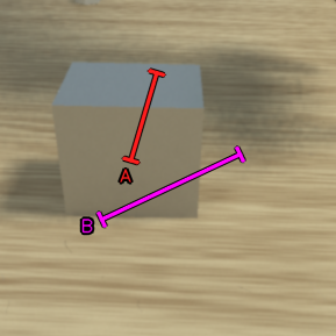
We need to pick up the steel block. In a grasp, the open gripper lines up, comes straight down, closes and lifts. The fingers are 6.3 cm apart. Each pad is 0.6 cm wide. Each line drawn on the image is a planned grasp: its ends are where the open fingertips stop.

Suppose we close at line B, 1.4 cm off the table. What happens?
It slips out as the fingers close.
